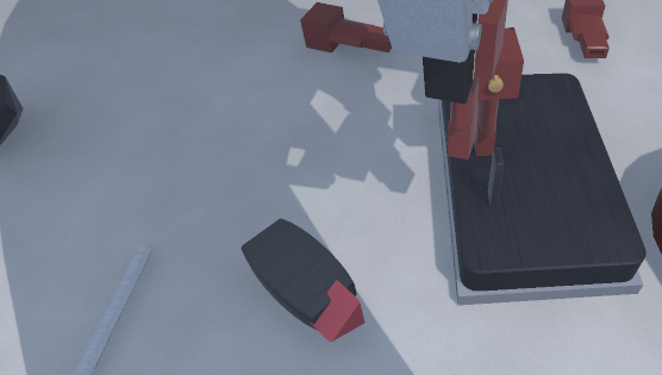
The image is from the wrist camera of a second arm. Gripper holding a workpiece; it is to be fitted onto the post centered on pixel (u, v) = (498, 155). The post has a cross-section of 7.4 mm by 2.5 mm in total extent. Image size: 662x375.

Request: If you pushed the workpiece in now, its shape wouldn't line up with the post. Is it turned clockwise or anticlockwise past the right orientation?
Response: It's turned clockwise past it.
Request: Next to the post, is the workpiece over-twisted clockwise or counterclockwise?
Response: clockwise
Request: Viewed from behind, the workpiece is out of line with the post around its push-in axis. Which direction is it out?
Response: Clockwise
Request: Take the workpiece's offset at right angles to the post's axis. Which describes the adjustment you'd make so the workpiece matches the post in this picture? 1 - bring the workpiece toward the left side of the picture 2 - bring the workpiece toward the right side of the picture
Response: 2
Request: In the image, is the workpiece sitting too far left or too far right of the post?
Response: Left
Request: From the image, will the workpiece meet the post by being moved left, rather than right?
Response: No
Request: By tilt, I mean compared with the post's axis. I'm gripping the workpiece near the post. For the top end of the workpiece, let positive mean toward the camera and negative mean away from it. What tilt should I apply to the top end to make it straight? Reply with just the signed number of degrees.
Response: 6
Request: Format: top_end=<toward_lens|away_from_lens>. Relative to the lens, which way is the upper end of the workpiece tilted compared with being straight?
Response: top_end=away_from_lens
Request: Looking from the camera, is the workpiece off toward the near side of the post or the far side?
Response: Near side
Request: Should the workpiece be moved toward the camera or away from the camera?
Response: away from the camera
